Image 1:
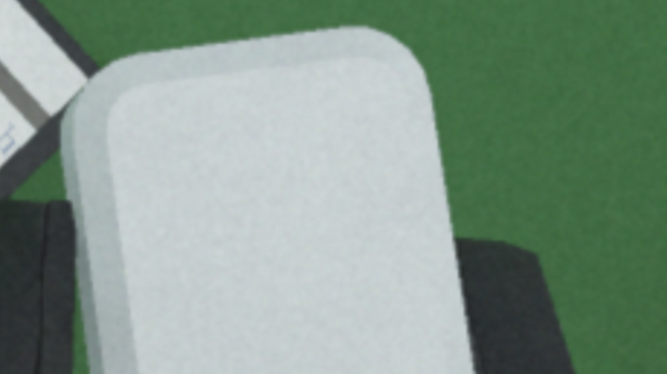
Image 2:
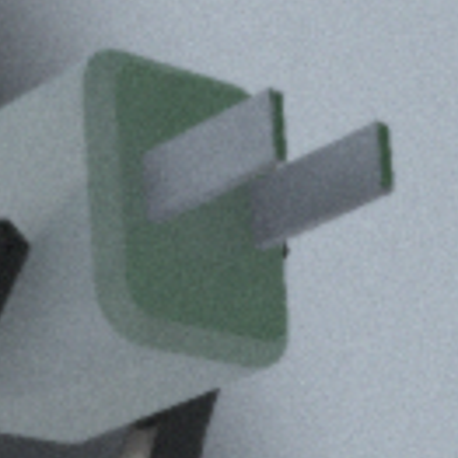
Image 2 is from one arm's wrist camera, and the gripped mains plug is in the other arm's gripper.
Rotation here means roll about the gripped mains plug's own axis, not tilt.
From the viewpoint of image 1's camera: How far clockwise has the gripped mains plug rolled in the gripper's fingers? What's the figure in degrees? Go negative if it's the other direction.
-12
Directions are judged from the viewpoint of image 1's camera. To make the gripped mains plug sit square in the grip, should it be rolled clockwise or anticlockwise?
clockwise
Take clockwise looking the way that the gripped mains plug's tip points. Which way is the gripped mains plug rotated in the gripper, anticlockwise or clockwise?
anticlockwise
